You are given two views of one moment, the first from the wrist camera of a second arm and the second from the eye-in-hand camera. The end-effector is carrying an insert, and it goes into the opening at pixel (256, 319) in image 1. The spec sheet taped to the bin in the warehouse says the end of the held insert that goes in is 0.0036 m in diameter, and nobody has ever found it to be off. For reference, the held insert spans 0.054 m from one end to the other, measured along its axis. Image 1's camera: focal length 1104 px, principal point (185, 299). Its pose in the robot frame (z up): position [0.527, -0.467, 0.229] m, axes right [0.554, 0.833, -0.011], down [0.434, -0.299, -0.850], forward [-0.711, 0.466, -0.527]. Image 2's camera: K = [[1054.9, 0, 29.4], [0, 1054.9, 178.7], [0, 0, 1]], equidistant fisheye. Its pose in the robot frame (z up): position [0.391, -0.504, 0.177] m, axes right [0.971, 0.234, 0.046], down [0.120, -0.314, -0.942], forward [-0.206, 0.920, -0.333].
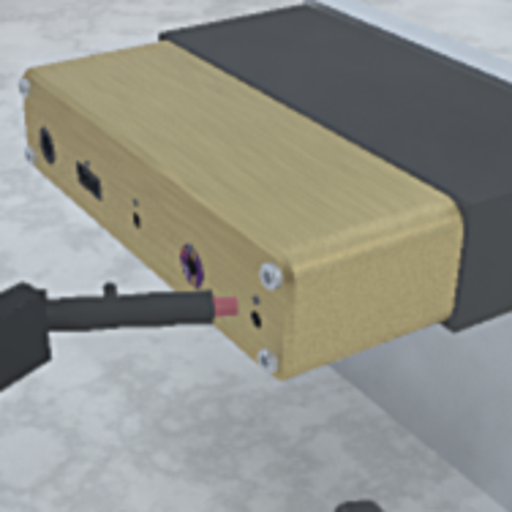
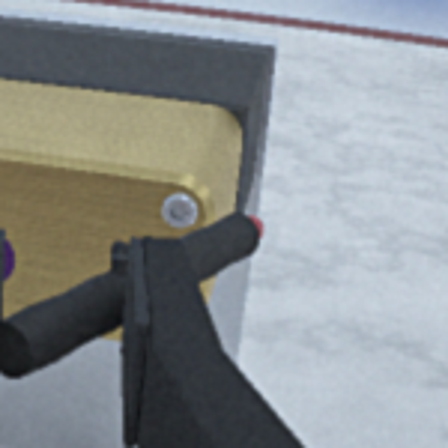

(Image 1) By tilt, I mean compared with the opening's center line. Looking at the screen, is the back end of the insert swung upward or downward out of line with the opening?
upward
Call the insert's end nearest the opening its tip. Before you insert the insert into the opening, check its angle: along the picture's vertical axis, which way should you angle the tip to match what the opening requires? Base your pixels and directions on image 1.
Up
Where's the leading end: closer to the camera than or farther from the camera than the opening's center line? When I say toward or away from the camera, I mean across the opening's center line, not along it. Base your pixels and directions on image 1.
closer
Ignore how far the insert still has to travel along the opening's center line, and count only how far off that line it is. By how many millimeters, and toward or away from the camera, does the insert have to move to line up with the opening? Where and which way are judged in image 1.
25.5 mm away from the camera.
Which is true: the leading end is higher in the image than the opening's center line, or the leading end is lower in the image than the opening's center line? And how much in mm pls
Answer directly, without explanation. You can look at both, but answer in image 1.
higher, 3.7 mm
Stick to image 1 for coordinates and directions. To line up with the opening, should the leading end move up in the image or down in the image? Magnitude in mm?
down, 3.7 mm
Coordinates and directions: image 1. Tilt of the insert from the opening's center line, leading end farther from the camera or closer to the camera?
closer
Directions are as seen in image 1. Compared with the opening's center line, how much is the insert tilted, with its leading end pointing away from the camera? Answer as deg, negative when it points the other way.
-15
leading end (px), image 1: (236, 306)
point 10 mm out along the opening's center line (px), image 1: (215, 333)
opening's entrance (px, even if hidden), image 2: (138, 281)
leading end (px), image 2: (253, 228)
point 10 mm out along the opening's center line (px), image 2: (125, 307)
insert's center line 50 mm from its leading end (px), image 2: (31, 339)
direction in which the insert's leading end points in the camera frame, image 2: [0.61, -0.18, 0.77]
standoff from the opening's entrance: 16.8 mm
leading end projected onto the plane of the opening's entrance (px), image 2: (263, 189)
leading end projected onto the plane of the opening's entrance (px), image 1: (312, 280)
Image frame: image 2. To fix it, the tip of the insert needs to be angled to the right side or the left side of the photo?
It needs to be angled to the left side.
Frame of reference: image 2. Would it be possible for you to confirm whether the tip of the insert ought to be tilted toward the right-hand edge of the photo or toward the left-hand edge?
It ought to be tilted toward the left-hand edge.
